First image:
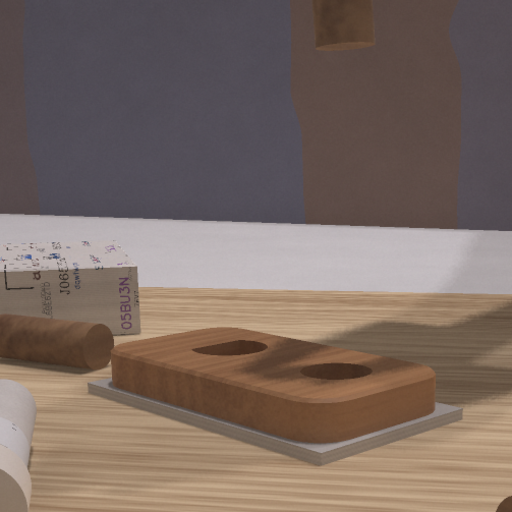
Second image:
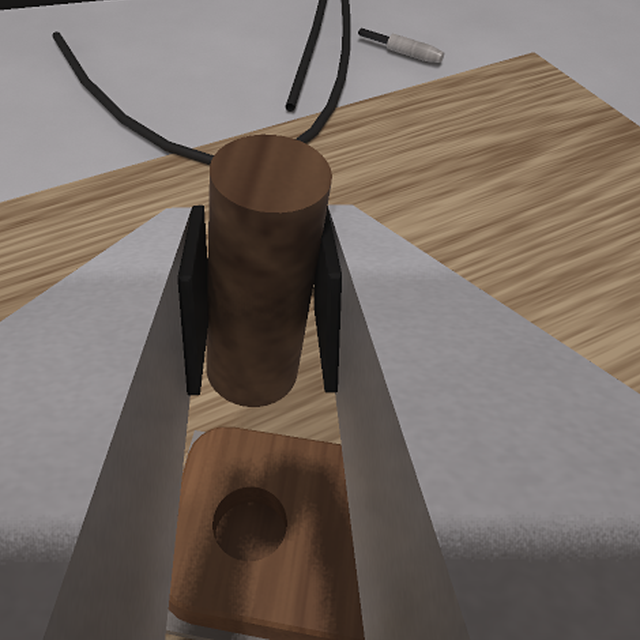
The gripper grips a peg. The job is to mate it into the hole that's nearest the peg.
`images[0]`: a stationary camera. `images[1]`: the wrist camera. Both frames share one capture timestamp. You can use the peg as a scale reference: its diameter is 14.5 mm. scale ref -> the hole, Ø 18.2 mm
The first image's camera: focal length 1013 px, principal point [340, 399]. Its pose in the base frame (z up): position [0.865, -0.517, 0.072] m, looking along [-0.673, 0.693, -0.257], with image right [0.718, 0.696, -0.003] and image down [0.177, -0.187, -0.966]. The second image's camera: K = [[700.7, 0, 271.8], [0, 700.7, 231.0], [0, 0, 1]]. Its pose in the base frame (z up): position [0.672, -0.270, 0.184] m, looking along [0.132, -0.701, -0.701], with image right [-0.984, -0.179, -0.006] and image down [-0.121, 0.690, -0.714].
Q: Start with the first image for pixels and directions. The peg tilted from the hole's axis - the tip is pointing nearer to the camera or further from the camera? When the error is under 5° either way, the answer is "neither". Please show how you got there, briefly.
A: Tip at [345, 46]
10 mm back along its center line: [342, 2]
If it were straight, that would be at [345, 2]
The difference has a component of 0.2 px further from the camera
At about 0.51 px/mm, that's 0.2 / 0.51 = 0.4 mm
Its tail end leans asin(0.4 / 10) = 2° that way, so its tip points nearer to the camera
Final answer: neither

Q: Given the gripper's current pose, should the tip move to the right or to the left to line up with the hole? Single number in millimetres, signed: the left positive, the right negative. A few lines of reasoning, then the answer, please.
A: Tip at [345, 46], hole at [336, 371]
Gap along the axis ≈ 78.2 mm
Pushed straight in, it lands at [345, 363]
Its miss has a component of 9.6 px to the right
Scale that way ≈ 3.9 px/mm
Offset = 9.6 / 3.9 = 2.5 mm
Final answer: 2.5

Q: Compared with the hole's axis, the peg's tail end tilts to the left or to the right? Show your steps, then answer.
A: Tip at [345, 46]
10 mm back along its center line: [342, 2]
If it were straight, that would be at [345, 2]
The difference has a component of 3.0 px to the left
At about 4.19 px/mm, that's 3.0 / 4.19 = 0.7 mm
Its tail end leans asin(0.7 / 10) = 4° that way, so its tip points to the right
Final answer: Left

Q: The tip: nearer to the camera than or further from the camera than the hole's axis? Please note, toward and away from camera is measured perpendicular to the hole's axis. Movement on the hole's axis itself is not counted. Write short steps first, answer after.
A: The first image: tip at [345, 46], hole at [336, 371]
The second image: tip at [252, 366], hole at [249, 522]
Let g be the gap along the axis, d the offset away from the first image's camera, and s the offset to the right in the first image
s ≈ 2.5 mm
In the first image it looks 78.1 mm out along the axis: 0.97 g + 0.23 d = 78.1
In the second image it looks 22.5 mm out along the axis: 0.39 g - 0.81 d - 0.44 s = 22.5
Solving: g = 78.5 mm, d = 8.6 mm
Final answer: Further

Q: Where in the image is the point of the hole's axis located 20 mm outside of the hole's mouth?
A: [336, 292]

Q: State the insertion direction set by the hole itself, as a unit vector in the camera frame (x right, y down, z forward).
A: [0.00, 0.97, 0.26]

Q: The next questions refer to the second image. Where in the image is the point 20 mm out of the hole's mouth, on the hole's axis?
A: [247, 484]

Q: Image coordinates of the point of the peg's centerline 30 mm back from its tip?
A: [265, 229]

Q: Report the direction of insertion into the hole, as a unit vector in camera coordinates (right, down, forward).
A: [0.01, 0.71, 0.70]

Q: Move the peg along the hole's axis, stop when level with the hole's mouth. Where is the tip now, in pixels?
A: [260, 559]
